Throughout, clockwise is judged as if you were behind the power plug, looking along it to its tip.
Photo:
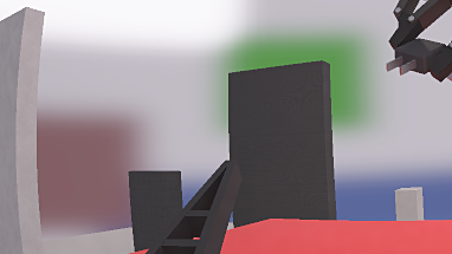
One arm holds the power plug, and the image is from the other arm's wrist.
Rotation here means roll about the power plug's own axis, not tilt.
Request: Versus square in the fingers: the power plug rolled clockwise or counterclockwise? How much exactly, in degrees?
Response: 18.0 degrees clockwise
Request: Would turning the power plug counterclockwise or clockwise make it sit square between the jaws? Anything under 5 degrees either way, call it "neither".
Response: Counterclockwise
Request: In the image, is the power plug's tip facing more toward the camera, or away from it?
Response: Toward
